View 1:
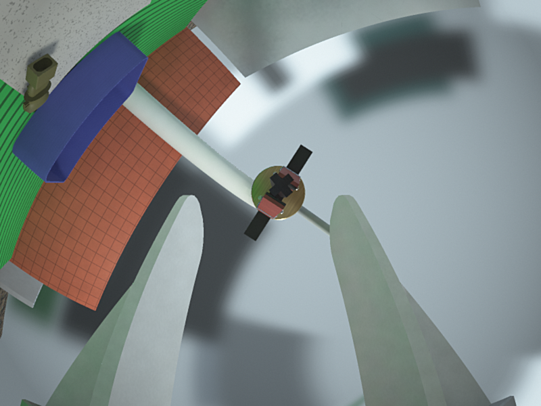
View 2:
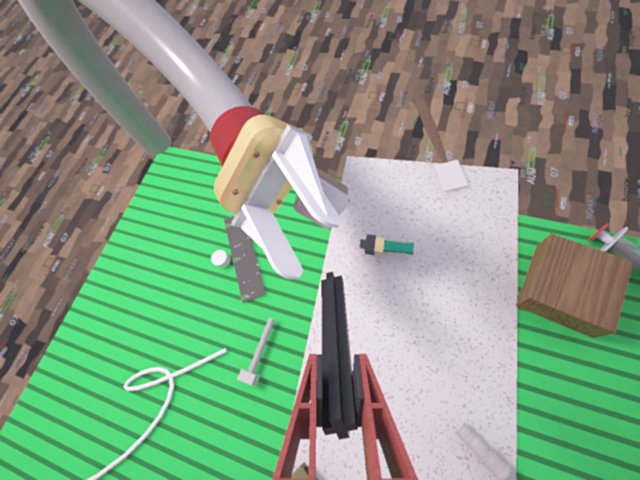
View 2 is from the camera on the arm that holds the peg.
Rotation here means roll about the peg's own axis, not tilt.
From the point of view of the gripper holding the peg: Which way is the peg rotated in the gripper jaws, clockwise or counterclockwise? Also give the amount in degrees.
Counterclockwise, 17°

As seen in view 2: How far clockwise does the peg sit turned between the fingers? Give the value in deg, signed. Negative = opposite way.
-17

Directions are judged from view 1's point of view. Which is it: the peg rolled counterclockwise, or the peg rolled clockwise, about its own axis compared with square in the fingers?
Clockwise
